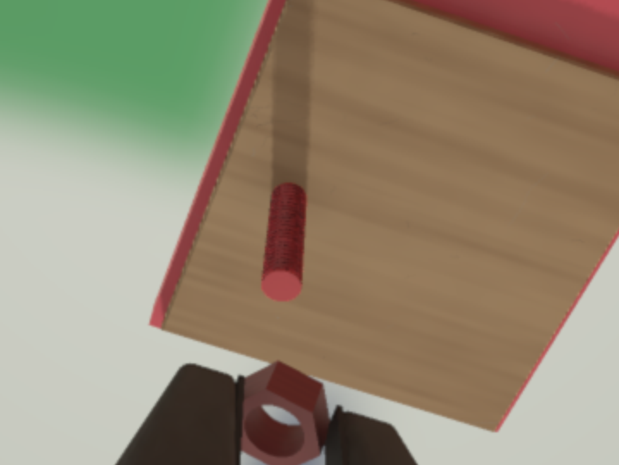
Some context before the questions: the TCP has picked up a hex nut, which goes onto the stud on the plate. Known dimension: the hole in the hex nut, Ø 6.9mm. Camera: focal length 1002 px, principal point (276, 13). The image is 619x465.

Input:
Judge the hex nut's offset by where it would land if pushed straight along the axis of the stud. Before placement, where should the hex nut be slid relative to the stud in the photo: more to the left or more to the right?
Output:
It should be slid more to the left.
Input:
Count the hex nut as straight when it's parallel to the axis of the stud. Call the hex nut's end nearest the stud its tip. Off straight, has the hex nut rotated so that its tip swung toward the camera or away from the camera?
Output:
Away from the camera
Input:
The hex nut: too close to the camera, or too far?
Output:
Too close
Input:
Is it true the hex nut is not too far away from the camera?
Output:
Yes
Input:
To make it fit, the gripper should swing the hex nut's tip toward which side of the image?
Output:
Left
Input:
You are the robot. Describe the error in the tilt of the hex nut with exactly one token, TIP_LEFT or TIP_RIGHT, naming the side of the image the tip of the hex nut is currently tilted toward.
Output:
TIP_RIGHT
